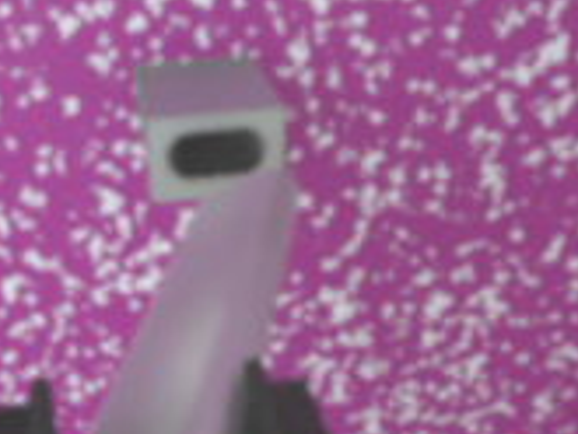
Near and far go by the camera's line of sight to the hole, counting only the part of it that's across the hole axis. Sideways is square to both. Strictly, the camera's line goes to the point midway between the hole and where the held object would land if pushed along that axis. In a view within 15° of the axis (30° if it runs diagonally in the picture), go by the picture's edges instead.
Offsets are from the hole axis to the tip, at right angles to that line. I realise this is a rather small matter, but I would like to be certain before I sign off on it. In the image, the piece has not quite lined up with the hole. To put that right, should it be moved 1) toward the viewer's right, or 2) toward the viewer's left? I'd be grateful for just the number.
2
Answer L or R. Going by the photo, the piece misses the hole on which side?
R
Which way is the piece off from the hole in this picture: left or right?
right
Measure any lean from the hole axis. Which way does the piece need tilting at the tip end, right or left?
Left
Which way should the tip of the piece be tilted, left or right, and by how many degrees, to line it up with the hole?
Left, 14 degrees
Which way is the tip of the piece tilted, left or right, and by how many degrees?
Right, 14 degrees
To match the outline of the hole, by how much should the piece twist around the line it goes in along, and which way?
Clockwise, 23°.
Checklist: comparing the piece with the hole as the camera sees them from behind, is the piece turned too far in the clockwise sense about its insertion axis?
No
